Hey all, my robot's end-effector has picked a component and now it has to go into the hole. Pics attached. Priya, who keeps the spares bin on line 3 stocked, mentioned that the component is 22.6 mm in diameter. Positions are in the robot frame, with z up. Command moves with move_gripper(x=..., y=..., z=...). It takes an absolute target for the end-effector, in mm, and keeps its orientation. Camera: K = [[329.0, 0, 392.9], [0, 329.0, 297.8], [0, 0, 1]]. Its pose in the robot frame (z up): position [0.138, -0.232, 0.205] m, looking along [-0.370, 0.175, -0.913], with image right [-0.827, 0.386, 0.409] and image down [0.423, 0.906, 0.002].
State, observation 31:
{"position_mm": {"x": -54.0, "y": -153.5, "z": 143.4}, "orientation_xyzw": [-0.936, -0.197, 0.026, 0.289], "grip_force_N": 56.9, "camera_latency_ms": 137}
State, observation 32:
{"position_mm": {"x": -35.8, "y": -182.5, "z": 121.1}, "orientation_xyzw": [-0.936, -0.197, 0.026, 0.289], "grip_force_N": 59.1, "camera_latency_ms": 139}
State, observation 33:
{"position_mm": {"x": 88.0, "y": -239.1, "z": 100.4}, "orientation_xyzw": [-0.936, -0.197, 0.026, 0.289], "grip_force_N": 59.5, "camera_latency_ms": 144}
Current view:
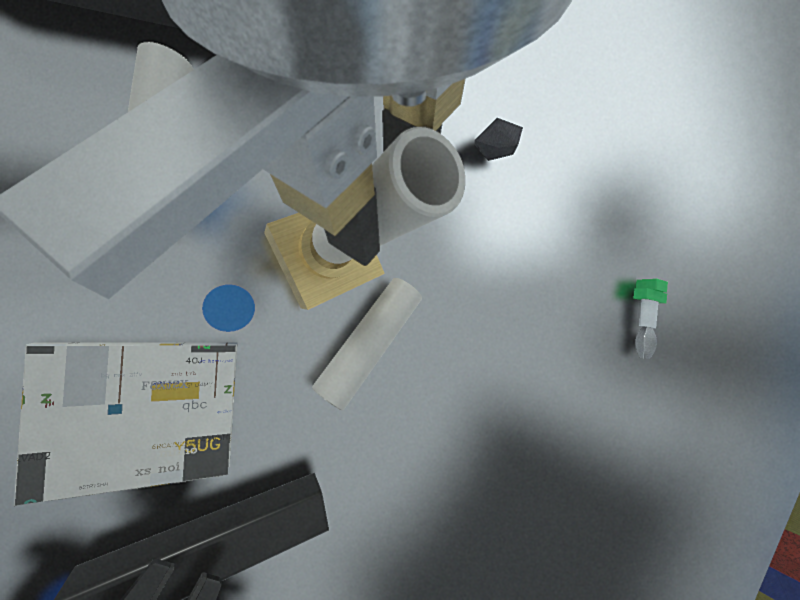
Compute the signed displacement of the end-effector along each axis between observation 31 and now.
{"x": 142.0, "y": -85.6, "z": -43.0}

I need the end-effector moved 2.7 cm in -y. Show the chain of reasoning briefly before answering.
Now at {"x": 88.0, "y": -239.1, "z": 100.4}
Move by {"x": 0.0, "y": -27.0, "z": 0.0}
x: 88.0 + 0.0 = 88.0
y: -239.1 - 27.0 = -266.1
z: 100.4 + 0.0 = 100.4
Answer: move_gripper(x=88.0, y=-266.1, z=100.4)

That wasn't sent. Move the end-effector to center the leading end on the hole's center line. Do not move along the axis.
move_gripper(x=87.3, y=-237.2, z=100.4)
